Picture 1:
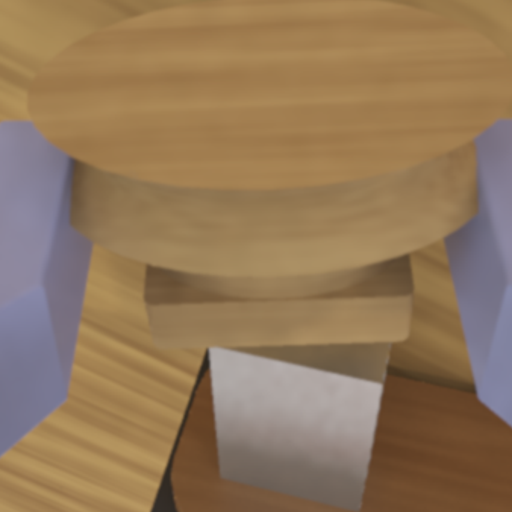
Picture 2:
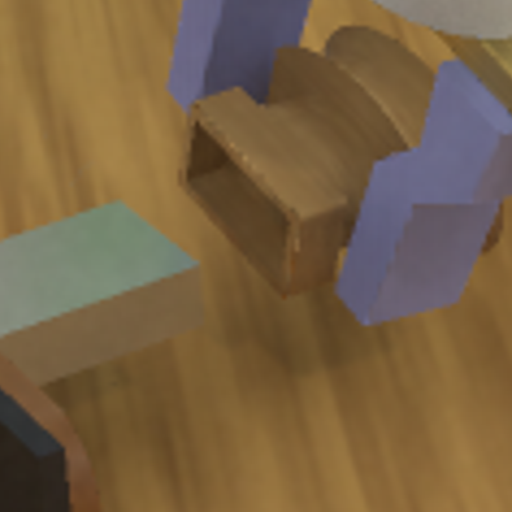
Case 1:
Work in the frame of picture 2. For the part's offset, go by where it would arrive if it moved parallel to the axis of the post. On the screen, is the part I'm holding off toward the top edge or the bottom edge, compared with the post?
top
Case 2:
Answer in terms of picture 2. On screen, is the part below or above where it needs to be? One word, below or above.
above
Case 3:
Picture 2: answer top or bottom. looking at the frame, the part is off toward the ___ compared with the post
top
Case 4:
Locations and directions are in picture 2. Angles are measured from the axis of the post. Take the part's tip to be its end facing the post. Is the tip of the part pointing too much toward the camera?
Yes
